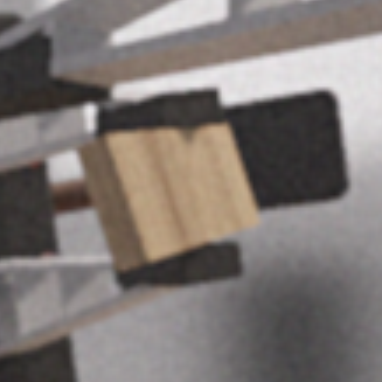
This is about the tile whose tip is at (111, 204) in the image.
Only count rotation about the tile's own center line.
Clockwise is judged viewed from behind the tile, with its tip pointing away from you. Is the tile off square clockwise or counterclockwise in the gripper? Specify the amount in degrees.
Clockwise, 11.2°

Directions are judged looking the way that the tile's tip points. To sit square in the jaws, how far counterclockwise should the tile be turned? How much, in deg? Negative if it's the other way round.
11.2

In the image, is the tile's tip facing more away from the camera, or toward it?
Toward
